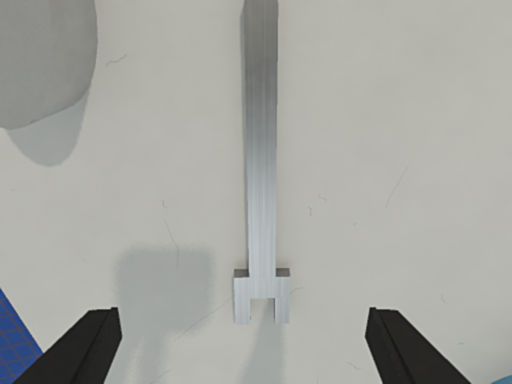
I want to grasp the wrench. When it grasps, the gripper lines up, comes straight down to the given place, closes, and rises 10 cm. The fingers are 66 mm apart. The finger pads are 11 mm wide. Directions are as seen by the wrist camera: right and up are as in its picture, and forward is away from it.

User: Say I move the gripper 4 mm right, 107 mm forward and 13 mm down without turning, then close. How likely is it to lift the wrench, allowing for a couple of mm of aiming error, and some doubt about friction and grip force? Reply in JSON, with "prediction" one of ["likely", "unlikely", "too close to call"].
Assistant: {"prediction": "likely"}

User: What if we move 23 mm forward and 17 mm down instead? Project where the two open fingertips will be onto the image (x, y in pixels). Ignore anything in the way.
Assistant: (146, 348) and (346, 348)

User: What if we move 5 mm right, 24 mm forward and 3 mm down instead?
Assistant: (162, 305) and (360, 305)

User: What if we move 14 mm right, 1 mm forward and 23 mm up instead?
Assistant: (173, 233) and (415, 234)

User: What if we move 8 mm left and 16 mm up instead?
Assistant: (92, 263) and (338, 264)

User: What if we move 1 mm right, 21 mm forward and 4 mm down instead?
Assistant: (148, 311) and (351, 311)

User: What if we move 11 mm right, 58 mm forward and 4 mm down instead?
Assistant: (196, 284) and (352, 284)
